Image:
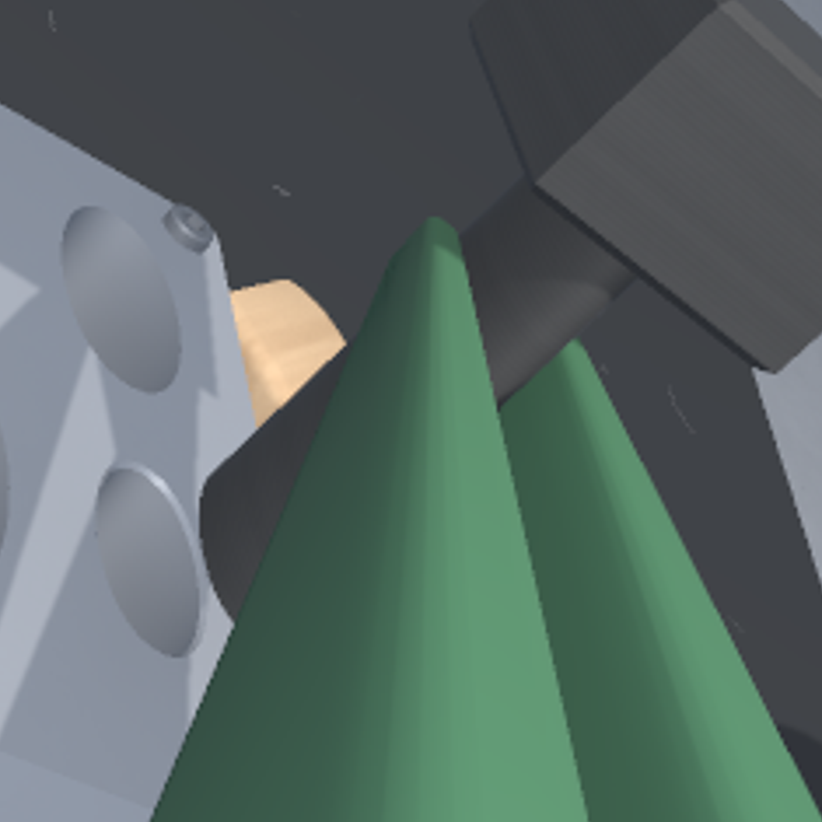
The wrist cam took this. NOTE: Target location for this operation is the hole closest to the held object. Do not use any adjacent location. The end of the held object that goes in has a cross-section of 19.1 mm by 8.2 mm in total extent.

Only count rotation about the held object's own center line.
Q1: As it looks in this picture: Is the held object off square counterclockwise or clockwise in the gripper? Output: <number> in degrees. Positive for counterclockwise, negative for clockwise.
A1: +13

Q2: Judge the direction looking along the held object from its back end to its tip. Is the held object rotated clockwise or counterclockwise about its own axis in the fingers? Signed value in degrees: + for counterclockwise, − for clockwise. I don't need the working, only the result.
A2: +13
